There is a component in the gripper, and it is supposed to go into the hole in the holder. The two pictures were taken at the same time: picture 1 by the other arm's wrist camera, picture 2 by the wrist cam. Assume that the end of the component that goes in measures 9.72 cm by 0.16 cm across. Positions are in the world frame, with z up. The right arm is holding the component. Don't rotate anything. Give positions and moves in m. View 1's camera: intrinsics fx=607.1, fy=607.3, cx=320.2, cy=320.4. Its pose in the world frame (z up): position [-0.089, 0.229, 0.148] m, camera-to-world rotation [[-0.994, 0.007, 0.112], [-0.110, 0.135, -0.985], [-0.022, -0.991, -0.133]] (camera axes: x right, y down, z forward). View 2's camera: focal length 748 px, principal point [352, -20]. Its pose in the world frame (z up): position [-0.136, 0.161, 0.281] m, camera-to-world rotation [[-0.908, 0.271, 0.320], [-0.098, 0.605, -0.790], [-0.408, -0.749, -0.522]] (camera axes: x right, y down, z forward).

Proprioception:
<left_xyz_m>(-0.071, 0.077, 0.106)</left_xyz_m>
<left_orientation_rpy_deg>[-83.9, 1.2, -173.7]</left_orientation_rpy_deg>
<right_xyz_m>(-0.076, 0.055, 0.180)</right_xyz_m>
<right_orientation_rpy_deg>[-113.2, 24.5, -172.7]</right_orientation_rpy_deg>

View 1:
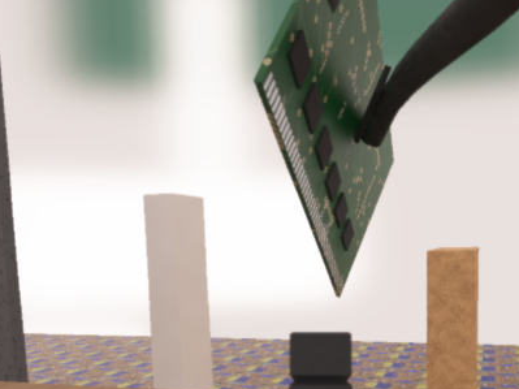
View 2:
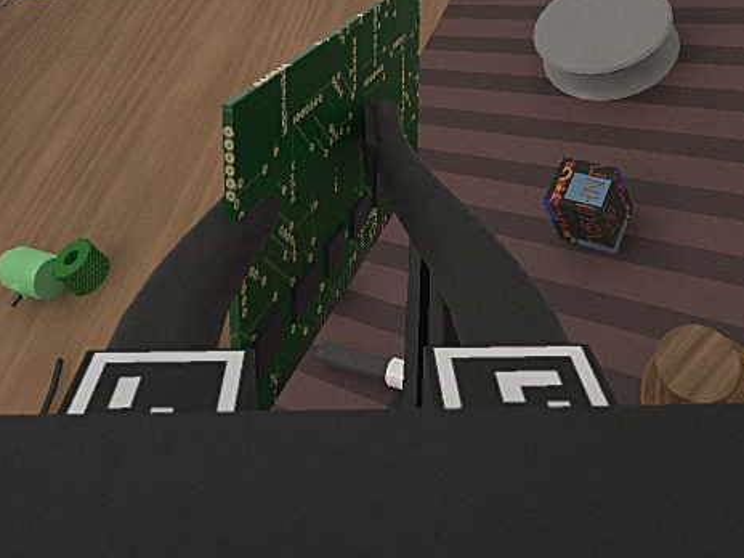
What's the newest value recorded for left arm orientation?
[-83.9, 1.2, -173.7]
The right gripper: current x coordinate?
-0.076 m
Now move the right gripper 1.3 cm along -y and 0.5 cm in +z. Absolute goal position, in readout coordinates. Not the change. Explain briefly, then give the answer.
Now at (-0.076, 0.055, 0.180)
Move by (0.000, -0.013, 0.005)
x: -0.076 + 0.000 = -0.076
y: 0.055 - 0.013 = 0.042
z: 0.180 + 0.005 = 0.185
So: (-0.076, 0.042, 0.185)
